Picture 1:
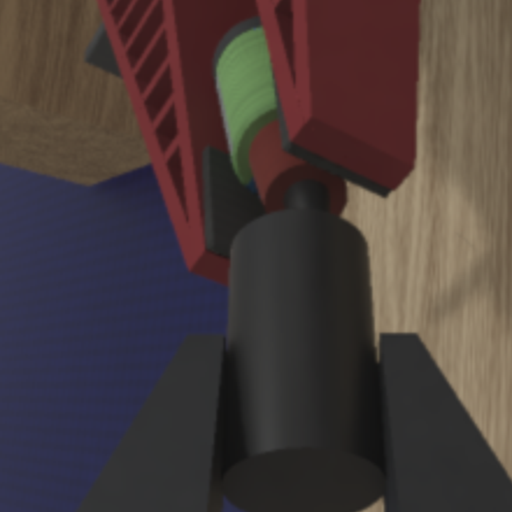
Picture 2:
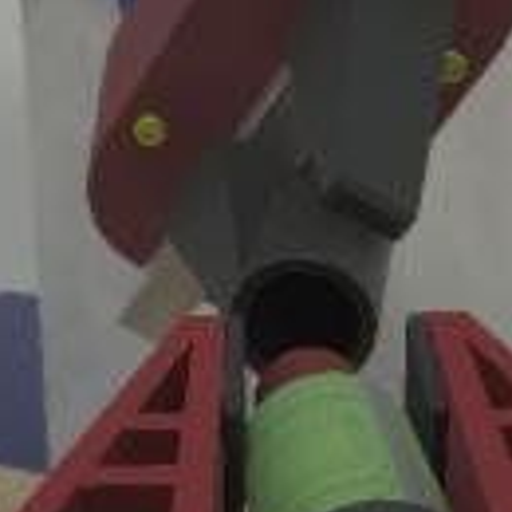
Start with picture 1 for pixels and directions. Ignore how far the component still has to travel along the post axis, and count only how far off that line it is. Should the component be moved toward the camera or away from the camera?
away from the camera
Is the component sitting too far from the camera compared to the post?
No
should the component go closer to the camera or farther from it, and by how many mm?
farther from the camera, 1.1 mm
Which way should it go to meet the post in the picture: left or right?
Right
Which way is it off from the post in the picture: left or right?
Left
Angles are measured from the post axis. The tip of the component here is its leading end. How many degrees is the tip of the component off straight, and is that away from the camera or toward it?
11°, toward the camera
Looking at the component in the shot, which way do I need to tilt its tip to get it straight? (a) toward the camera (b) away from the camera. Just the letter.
b
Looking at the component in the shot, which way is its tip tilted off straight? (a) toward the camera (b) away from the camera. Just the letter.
a
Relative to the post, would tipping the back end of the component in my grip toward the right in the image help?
Yes
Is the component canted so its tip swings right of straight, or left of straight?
Right
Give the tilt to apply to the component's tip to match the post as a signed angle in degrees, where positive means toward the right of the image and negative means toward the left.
-11°
